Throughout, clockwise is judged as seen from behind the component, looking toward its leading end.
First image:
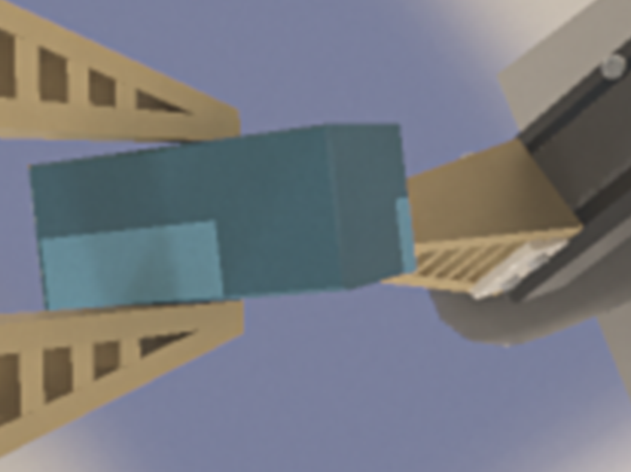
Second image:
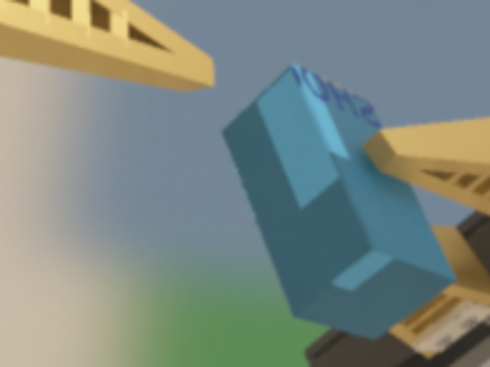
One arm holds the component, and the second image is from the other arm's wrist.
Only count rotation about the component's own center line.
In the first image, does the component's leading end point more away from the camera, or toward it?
Away

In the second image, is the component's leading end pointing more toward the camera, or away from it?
Toward

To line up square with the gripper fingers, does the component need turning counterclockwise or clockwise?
Clockwise
